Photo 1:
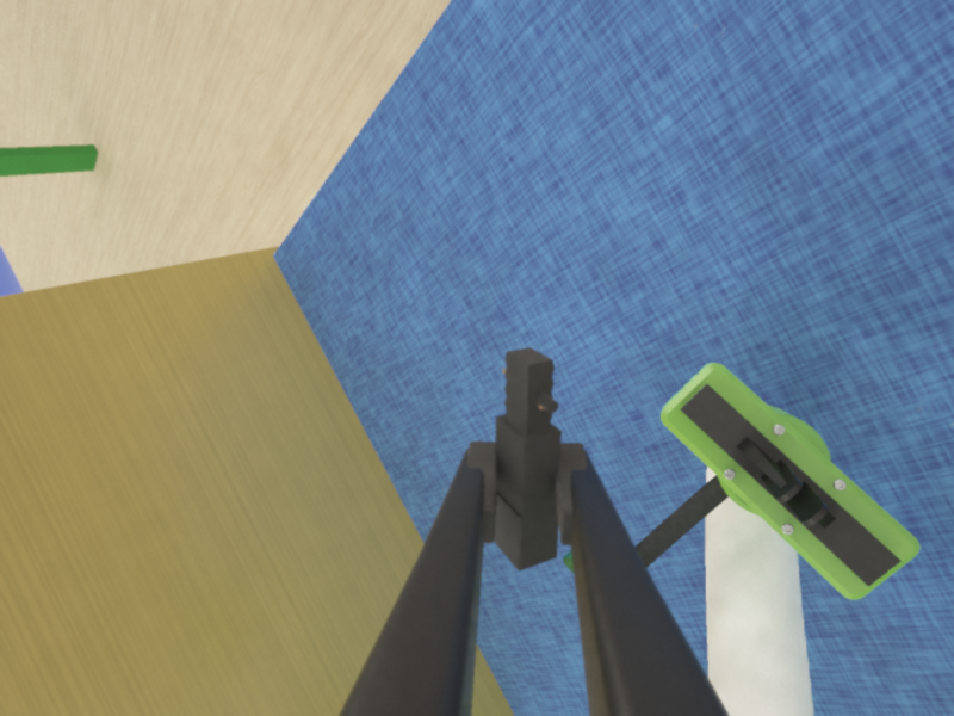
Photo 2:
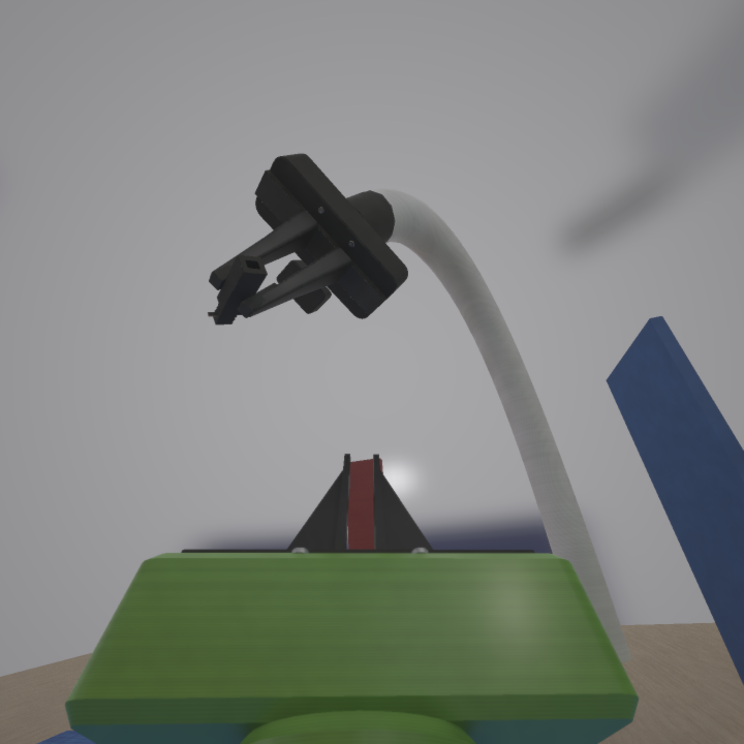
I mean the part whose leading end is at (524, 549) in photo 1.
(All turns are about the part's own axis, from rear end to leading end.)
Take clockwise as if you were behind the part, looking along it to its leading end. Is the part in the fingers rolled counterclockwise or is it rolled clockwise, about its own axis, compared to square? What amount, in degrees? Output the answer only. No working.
30° counterclockwise

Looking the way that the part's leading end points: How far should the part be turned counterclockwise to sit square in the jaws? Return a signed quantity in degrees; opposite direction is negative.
-30

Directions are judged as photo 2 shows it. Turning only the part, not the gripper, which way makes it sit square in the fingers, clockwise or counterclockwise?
counterclockwise

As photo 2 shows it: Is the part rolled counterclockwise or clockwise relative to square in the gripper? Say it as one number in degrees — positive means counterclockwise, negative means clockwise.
-30
